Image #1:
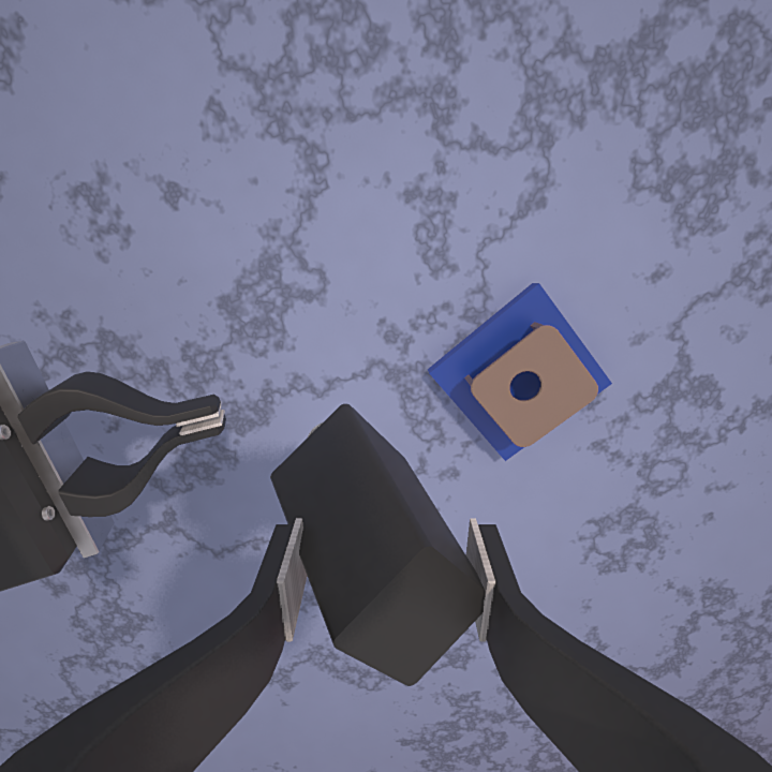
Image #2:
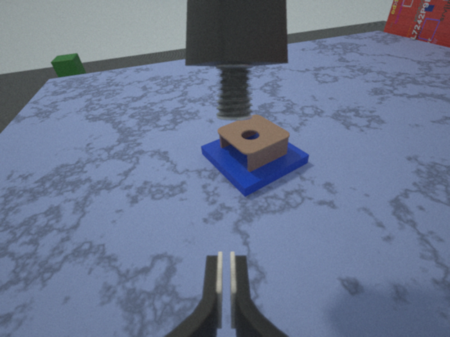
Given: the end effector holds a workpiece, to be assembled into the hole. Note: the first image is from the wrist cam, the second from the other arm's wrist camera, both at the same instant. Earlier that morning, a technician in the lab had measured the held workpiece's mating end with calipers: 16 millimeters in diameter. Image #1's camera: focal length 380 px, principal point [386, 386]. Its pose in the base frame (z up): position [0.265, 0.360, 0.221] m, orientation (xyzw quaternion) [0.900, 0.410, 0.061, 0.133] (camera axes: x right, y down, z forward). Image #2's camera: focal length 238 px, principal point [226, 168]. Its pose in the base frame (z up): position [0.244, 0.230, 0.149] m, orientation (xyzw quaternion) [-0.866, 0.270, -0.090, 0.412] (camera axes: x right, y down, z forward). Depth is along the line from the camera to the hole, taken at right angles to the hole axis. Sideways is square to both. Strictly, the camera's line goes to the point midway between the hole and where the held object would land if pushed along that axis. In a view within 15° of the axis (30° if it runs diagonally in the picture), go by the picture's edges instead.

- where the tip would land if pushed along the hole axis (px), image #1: [347, 385]
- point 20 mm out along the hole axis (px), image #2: [250, 114]
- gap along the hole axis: 67.0 mm
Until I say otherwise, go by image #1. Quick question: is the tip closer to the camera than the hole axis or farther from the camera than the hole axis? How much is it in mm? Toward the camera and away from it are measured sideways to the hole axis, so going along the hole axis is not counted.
closer, 39.4 mm
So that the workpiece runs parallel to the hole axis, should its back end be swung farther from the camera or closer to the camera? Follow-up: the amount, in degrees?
closer, 9°
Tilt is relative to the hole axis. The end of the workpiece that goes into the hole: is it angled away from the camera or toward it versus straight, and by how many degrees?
Toward the camera, 9°
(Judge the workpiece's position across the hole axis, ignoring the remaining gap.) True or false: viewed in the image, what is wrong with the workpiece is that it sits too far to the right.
False
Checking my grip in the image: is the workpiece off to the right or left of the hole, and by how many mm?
Left, 84.3 mm
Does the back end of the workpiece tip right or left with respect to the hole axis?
right
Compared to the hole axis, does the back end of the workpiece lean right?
yes
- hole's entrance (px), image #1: [525, 386]
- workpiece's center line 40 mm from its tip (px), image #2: [234, 9]
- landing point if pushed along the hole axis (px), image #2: [239, 216]
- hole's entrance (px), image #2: [250, 134]
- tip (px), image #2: [234, 117]
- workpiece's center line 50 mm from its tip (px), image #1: [372, 528]
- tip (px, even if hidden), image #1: [328, 440]
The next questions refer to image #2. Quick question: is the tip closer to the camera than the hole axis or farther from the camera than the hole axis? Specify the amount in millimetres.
closer, 92.6 mm
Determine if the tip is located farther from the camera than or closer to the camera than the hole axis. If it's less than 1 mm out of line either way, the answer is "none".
closer
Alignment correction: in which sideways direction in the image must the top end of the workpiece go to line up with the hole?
Left
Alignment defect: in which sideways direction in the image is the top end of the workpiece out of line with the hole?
Right
